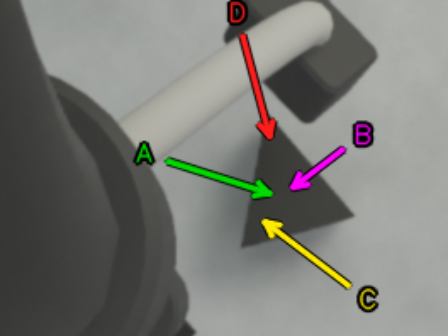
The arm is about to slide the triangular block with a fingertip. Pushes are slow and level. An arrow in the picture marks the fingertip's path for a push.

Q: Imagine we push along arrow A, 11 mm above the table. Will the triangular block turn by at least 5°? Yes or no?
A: No
